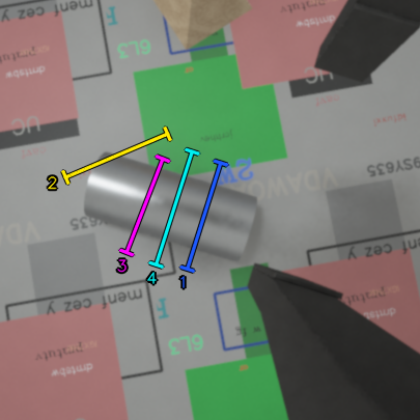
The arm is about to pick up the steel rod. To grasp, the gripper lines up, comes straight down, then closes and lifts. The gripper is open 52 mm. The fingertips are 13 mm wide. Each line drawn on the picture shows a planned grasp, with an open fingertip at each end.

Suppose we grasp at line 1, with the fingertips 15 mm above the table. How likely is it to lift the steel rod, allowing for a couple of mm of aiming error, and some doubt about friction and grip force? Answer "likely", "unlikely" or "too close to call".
likely
